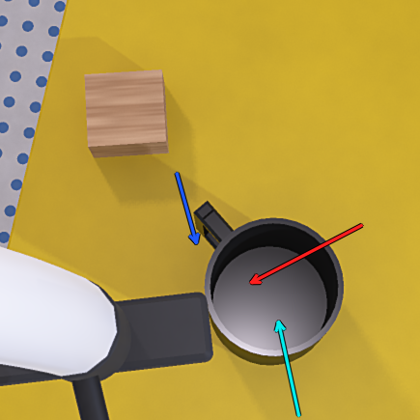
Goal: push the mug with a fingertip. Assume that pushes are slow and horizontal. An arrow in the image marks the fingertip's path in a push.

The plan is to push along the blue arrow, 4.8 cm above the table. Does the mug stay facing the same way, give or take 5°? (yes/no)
no
